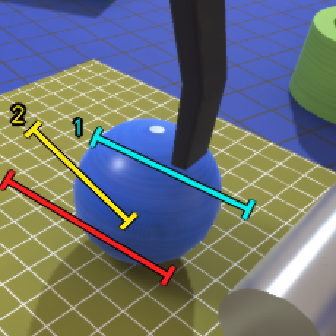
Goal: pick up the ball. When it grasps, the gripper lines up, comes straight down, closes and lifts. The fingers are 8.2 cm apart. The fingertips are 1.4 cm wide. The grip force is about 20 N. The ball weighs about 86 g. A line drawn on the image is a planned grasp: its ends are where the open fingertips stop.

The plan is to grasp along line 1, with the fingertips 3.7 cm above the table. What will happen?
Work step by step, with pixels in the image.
Open fingertips: (96, 137) and (248, 209)
Way in: clear.
The fingers overlap it by 2.7 cm from their tips.
Width at the pads: 6.0 cm
Once gripped, the pads press on it about 15° from head-on.
Weight: about 86 g
Center of mass: (145, 192), 1.5 cm horizontally from the middle of where it's gripped
The pads can hold that.
Answer: It's held firmly, and lifts cleanly.
